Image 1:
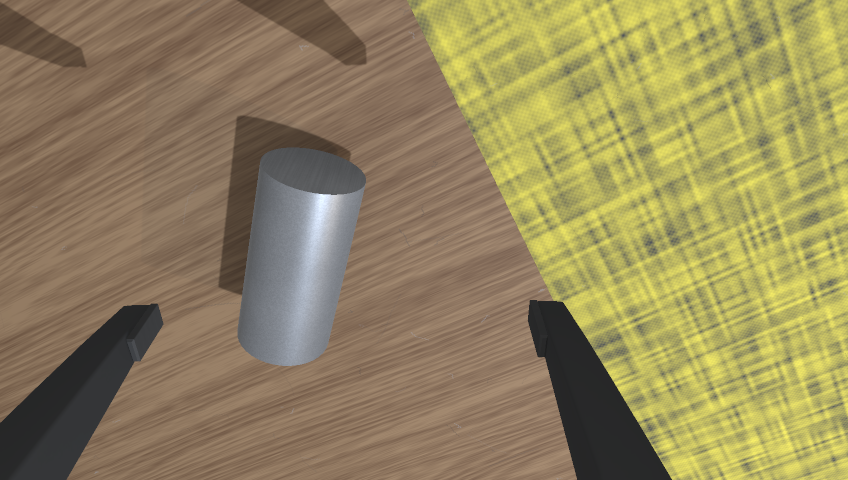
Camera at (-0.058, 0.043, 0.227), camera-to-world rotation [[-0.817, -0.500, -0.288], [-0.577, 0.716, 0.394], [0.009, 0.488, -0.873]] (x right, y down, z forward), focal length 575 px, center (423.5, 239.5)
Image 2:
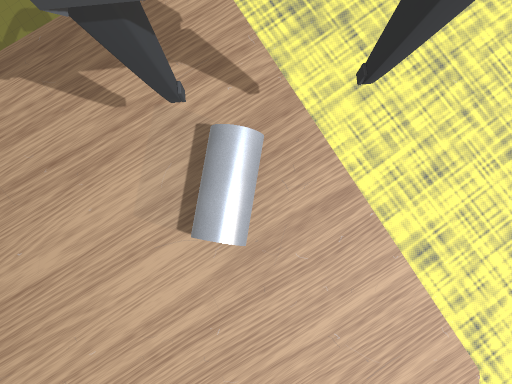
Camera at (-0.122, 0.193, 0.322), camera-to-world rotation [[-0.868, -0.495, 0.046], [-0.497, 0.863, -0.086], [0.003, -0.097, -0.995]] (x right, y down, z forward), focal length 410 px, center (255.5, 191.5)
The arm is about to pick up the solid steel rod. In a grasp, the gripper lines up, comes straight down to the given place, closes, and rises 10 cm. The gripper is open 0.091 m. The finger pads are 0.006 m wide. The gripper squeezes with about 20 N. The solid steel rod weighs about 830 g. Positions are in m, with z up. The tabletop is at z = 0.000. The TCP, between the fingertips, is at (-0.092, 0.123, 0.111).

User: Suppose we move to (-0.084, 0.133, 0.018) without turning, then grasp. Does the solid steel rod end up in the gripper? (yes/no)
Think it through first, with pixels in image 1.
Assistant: Open fingertips: (224, 179) and (457, 177)
Their height above the table: 0.018 m
Way in: clear.
The fingers overlap it by 0.022 m from their tips.
They meet a corner or a slope.
That's too steep for friction to hold.
Answer: no
